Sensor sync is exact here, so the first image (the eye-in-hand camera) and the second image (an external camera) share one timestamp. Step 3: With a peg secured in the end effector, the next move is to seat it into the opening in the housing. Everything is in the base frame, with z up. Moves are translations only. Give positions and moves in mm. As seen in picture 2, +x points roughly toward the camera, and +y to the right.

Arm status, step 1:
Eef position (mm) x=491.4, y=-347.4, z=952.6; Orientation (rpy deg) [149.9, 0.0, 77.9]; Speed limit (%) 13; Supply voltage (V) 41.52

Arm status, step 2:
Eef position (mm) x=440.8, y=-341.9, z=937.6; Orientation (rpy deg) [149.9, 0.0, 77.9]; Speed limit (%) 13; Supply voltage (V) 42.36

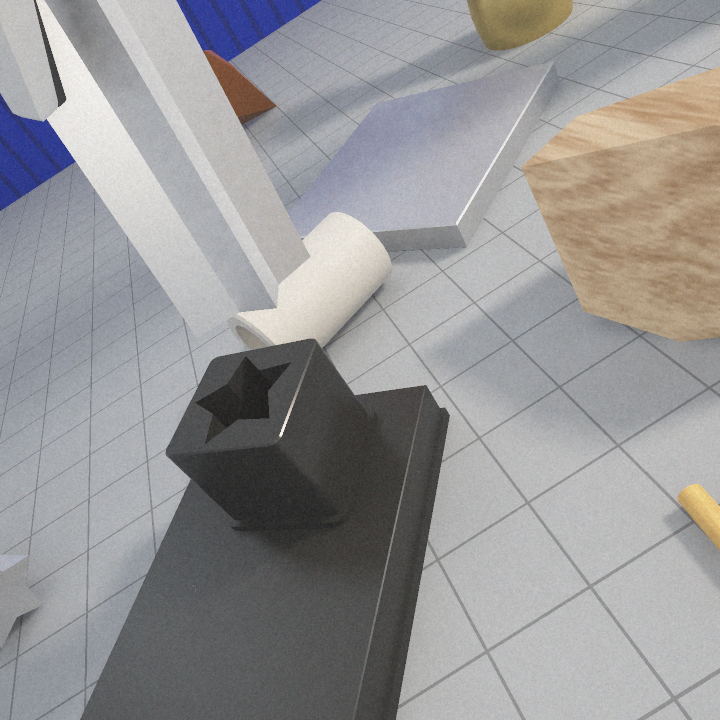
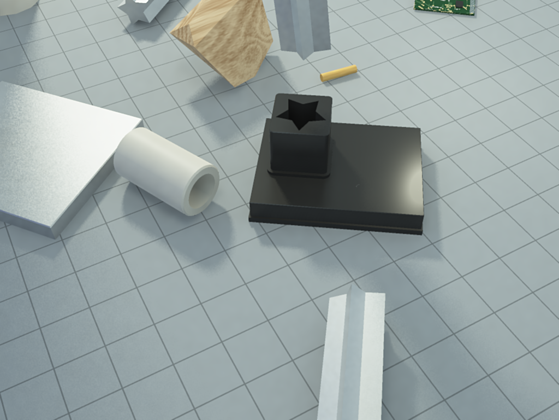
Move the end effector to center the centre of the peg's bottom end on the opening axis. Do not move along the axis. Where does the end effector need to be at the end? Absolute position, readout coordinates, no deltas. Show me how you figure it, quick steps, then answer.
Now at x=440.8, y=-341.9, z=937.6
Move by x=22.8, y=-4.6, z=0.0
x: 440.8 + 22.8 = 463.6
y: -341.9 - 4.6 = -346.5
z: 937.6 + 0.0 = 937.6
Answer: x=463.6, y=-346.5, z=937.6

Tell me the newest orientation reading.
[149.9, 0.0, 77.9]
